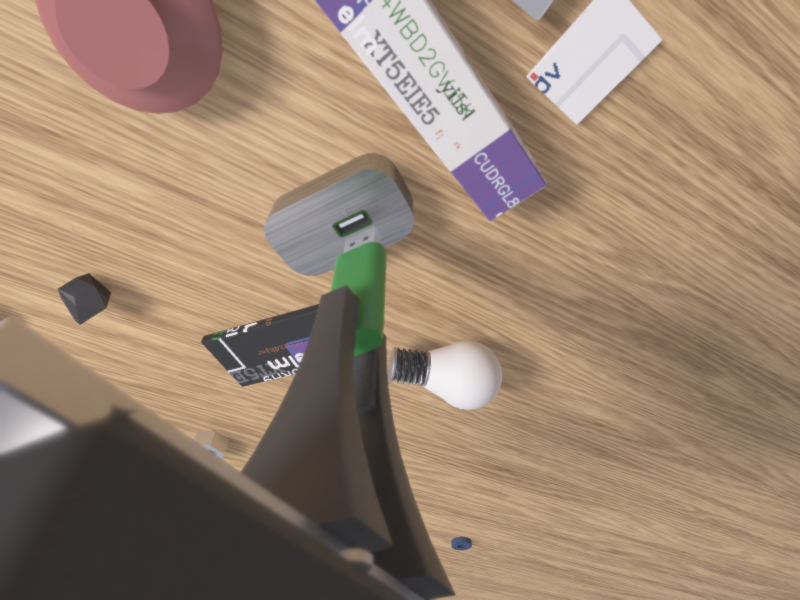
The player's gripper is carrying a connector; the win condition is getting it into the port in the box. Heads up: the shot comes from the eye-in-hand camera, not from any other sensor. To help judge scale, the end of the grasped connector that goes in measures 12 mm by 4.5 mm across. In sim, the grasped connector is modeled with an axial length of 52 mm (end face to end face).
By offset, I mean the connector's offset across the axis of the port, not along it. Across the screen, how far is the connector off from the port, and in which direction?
4.5 mm to the right
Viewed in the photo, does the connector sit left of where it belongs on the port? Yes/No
No
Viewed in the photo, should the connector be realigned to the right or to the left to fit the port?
Left
